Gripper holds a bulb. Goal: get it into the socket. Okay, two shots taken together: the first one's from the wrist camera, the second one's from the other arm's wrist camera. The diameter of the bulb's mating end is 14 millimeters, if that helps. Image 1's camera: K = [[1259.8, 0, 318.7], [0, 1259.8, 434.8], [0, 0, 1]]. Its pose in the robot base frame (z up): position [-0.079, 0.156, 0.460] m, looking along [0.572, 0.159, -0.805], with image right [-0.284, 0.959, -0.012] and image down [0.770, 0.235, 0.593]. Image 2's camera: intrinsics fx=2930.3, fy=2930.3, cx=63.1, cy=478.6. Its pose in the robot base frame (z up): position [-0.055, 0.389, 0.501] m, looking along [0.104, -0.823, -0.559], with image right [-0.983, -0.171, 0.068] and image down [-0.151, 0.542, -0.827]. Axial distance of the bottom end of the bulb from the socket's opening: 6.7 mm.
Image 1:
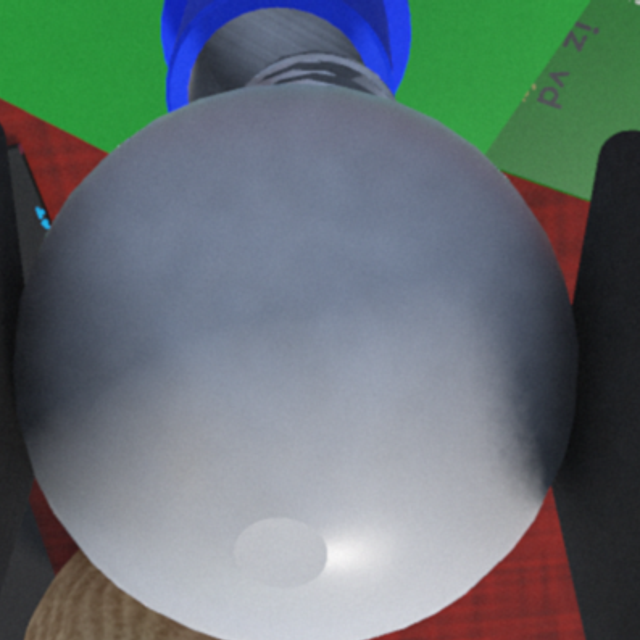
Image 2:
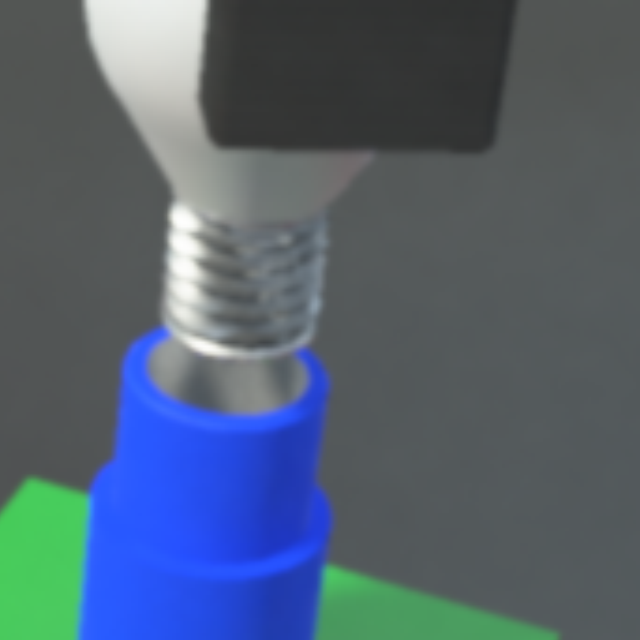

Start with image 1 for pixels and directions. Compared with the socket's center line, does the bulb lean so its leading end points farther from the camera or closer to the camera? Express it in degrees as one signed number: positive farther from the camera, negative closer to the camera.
-1

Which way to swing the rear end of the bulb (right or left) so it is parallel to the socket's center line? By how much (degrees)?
right, 1°

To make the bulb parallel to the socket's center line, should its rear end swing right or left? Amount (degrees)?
right, 1°

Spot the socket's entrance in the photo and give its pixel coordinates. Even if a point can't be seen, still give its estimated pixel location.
(280, 100)

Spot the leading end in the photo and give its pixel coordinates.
(317, 136)

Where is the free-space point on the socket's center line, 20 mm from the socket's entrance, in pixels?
(269, 211)

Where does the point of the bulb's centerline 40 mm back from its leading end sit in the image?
(289, 455)

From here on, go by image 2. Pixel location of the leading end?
(238, 325)

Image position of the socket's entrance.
(227, 371)

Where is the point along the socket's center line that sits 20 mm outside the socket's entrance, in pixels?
(250, 176)

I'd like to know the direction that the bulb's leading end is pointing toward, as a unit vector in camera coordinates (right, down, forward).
[-0.06, 0.84, 0.54]

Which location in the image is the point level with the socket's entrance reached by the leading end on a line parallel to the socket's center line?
(230, 389)

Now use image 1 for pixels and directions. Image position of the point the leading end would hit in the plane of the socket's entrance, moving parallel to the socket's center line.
(318, 102)
